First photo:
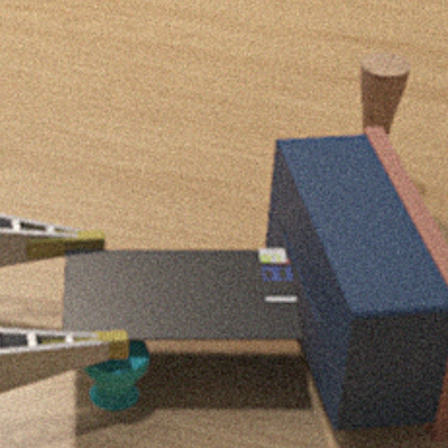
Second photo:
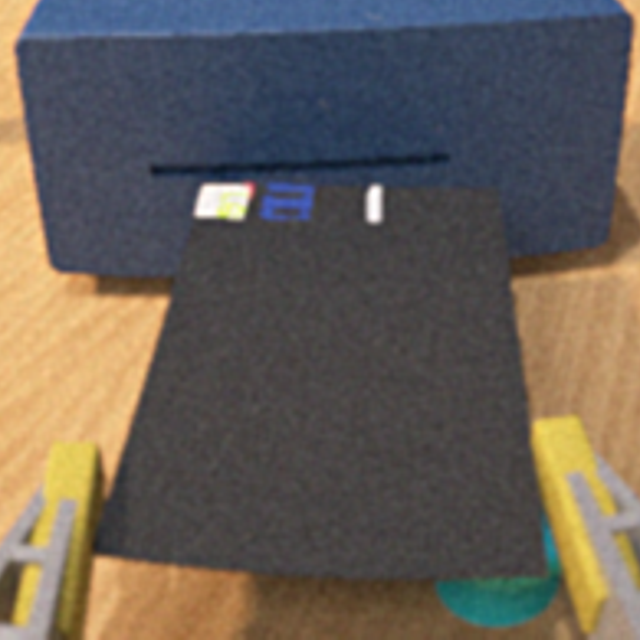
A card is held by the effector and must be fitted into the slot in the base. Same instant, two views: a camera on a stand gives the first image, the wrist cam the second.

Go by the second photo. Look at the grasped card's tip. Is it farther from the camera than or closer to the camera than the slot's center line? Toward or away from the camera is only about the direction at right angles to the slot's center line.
farther

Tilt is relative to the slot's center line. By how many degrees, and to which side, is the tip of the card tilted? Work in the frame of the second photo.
7° to the right

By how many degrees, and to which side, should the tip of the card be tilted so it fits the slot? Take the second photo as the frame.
7° to the left

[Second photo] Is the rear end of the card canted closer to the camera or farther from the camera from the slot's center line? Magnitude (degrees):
0 degrees

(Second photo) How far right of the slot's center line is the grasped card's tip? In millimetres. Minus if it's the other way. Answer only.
9

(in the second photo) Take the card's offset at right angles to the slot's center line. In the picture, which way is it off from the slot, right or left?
right
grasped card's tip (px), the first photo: (295, 292)
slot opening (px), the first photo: (299, 271)
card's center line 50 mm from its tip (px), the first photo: (160, 293)
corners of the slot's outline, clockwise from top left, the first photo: (282, 225), (318, 314), (317, 320), (282, 232)
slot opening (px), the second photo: (300, 167)
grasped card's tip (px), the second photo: (350, 188)
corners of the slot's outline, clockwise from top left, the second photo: (149, 165), (449, 153), (449, 165), (150, 178)
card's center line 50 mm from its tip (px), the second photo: (334, 375)
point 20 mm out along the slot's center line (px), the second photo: (305, 228)
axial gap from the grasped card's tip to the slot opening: 4 mm
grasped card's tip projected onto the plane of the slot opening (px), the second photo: (349, 177)
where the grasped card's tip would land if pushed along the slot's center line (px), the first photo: (304, 291)

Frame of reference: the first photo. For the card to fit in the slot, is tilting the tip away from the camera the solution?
Yes
